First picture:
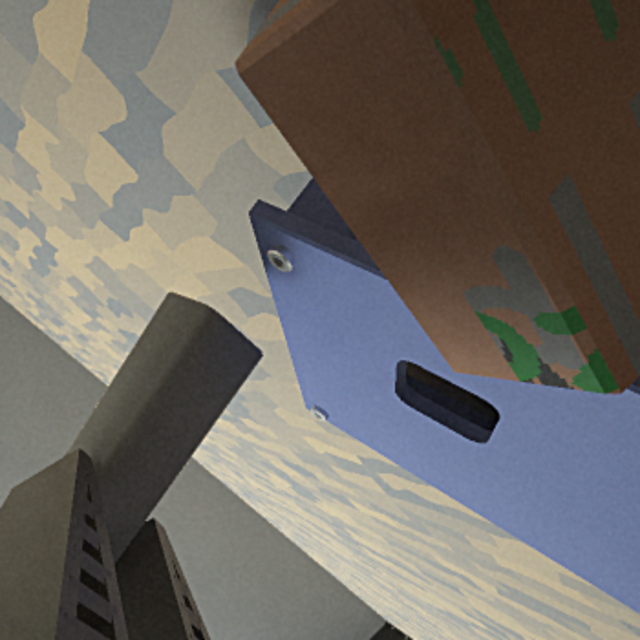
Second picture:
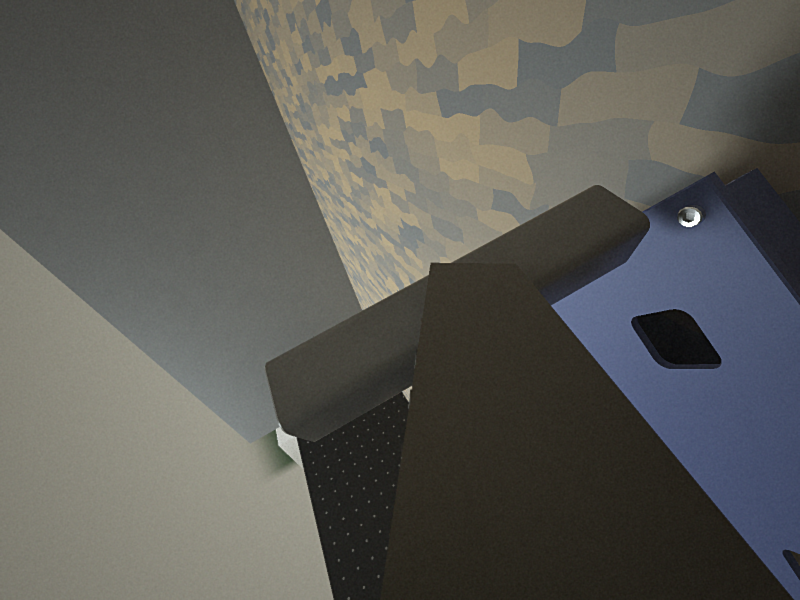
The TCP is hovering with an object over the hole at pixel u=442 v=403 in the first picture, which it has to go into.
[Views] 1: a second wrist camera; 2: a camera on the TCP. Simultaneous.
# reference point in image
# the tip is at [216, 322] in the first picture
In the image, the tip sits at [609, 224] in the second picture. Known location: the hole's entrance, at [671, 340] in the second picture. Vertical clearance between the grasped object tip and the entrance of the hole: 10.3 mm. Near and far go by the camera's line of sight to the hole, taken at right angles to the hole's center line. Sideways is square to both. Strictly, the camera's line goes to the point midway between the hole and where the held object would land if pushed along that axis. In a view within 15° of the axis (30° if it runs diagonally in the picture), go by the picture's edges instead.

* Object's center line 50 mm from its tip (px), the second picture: [410, 336]
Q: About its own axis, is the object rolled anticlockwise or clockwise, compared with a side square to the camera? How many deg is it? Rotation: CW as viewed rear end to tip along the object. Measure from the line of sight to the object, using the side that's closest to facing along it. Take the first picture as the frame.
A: Clockwise, 34.6 degrees
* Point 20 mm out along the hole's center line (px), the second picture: [615, 380]
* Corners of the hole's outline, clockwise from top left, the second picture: [626, 318], [685, 306], [728, 369], [660, 369]
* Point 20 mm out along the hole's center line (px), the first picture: [351, 505]
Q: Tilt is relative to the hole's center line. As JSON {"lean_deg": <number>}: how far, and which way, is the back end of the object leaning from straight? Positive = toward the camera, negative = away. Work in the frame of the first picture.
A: {"lean_deg": -7.1}
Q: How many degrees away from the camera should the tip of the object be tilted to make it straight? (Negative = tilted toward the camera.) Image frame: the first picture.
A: 7.1°
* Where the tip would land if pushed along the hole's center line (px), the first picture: [258, 267]
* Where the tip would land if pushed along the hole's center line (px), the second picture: [641, 207]
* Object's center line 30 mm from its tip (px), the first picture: [113, 475]
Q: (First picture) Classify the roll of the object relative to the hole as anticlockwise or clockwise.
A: Anticlockwise
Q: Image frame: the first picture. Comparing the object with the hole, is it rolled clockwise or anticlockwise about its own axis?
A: Anticlockwise
